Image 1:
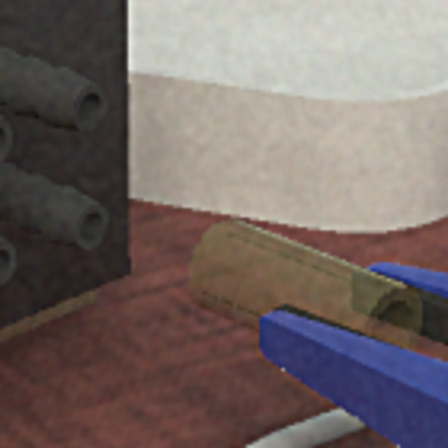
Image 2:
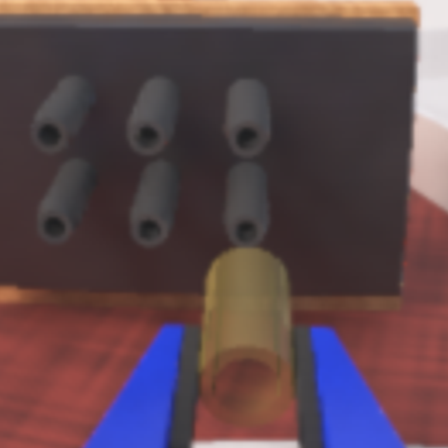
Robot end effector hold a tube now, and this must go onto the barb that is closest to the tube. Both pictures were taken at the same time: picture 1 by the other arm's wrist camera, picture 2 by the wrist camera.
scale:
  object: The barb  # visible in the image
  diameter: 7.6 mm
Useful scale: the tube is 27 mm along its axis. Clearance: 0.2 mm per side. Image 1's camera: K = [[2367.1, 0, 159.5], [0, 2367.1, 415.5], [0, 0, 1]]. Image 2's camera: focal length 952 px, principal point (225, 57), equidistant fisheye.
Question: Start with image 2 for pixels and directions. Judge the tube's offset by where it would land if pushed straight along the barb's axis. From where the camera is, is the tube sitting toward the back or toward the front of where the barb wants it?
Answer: front

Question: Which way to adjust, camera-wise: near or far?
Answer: Far.
